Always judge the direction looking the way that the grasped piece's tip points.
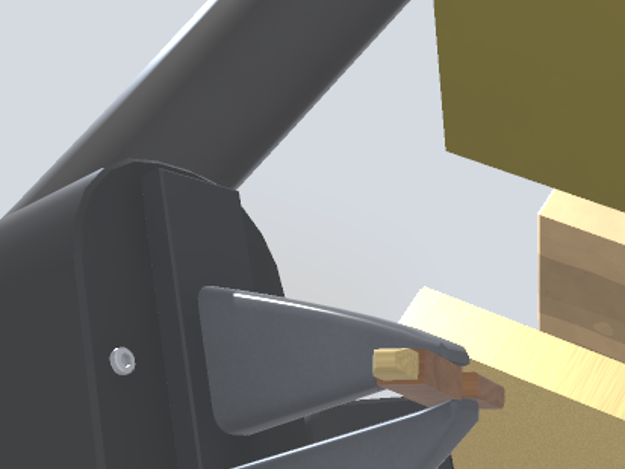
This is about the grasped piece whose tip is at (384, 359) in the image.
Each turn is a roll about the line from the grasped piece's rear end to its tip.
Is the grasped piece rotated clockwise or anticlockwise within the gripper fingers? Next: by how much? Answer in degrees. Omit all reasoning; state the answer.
anticlockwise, 12°
